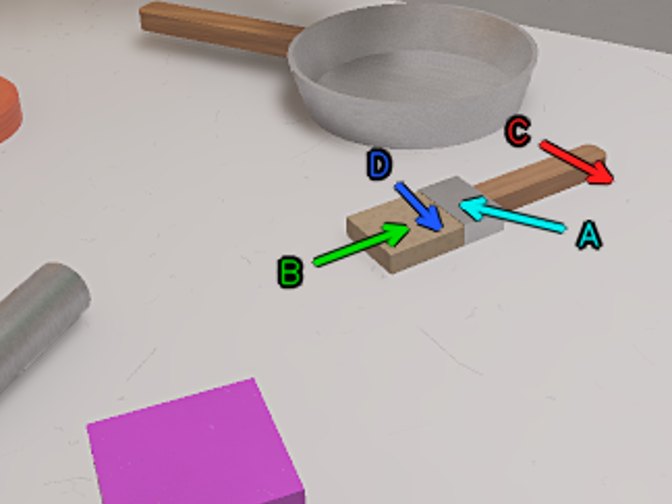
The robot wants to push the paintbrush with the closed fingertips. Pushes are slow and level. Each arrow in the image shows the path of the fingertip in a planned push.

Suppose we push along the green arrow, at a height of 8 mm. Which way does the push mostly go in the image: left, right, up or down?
right

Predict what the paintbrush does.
It slides along with almost no turn.
